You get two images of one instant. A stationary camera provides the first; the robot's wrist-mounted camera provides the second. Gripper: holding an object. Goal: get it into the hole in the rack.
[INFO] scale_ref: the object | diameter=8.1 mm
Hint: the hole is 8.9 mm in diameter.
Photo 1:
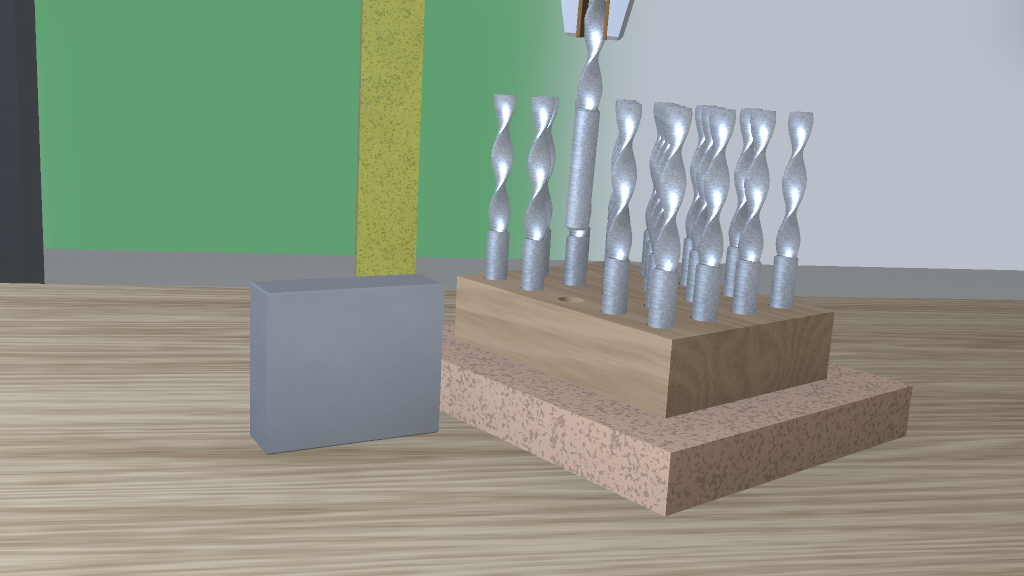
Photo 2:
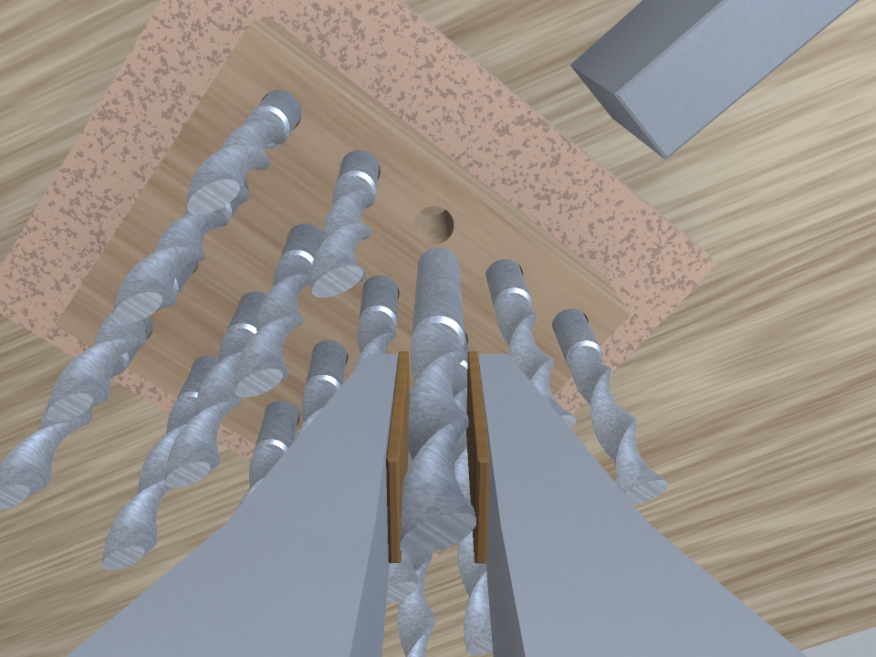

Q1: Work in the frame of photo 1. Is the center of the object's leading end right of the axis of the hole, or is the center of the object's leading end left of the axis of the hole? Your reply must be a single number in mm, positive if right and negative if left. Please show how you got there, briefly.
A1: Leading end at (576, 228), hole at (571, 299)
Gap along the axis ≈ 24.3 mm
Pushed straight in, it lands at (571, 299)
Its miss has a component of 0.4 px right
Scale that way ≈ 2.96 px/mm
Offset = 0.4 / 2.96 = 0.1 mm
So: 0.1
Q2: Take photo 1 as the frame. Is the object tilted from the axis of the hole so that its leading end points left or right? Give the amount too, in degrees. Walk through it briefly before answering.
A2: Leading end at (576, 228)
50 mm back along its center line: (591, 76)
If it were straight, that would be at (586, 76)
The difference has a component of 4.7 px right
At about 3.1 px/mm, that's 4.7 / 3.1 = 1.5 mm
Its tail end leans asin(1.5 / 50) = 2° that way, so its leading end points left
So: left, 2 degrees
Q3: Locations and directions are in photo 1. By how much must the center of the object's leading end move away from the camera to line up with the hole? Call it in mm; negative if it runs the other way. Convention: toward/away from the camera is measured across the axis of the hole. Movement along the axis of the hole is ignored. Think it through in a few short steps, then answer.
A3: Photo 1: leading end at (576, 228), hole at (571, 299)
Photo 2: leading end at (438, 266), hole at (434, 225)
Let g be the gap along the axis, d the offset away from photo 1's camera, and s the offset to the right in photo 1
s ≈ 0.1 mm
In photo 1 it looks 23.9 mm out along the axis: 0.98 g + 0.21 d = 23.9
In photo 2 it looks 8.0 mm out along the axis: 0.3 g + 0.95 d + 0.04 s = 8.0
Solving: g = 24.2 mm, d = 0.8 mm
So: -0.8
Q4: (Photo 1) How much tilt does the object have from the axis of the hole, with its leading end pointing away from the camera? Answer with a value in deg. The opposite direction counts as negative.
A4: 4
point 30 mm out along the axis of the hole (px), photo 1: (577, 211)
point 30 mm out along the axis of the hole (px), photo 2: (439, 272)
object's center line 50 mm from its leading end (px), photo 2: (438, 370)
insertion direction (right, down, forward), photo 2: [-0.04, -0.41, 0.91]
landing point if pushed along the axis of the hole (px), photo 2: (434, 228)
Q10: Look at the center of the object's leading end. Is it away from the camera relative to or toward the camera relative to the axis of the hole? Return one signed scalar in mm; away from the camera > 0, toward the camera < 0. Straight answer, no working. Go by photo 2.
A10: 0.8
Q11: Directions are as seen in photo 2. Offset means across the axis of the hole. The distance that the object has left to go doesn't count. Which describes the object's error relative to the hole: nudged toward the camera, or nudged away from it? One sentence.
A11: It's nudged away from the camera.
